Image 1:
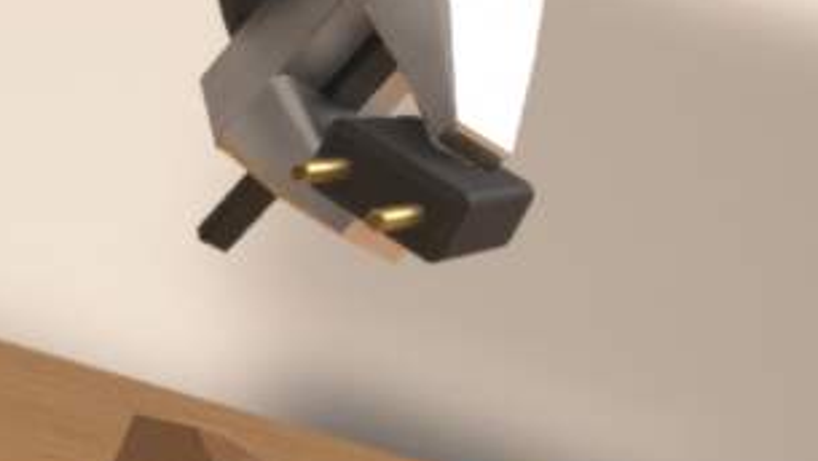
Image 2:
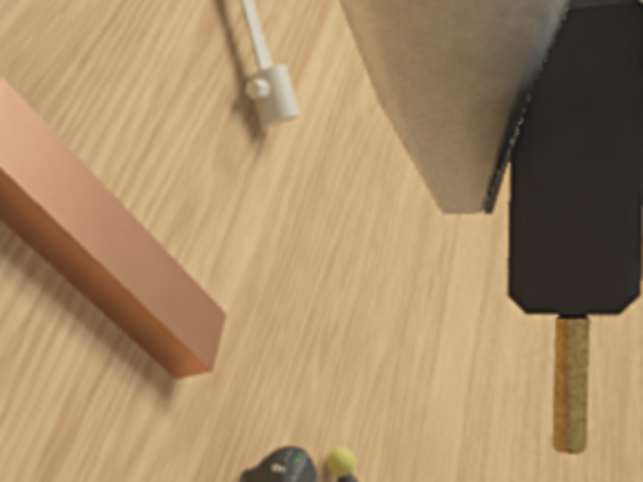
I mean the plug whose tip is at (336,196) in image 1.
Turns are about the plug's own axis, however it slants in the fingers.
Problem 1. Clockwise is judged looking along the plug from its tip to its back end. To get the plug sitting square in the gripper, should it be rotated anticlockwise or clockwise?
Clockwise

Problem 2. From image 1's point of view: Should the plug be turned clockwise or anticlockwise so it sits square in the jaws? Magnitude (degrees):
19° clockwise

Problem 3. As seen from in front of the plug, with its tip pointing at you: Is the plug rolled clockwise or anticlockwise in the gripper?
Anticlockwise
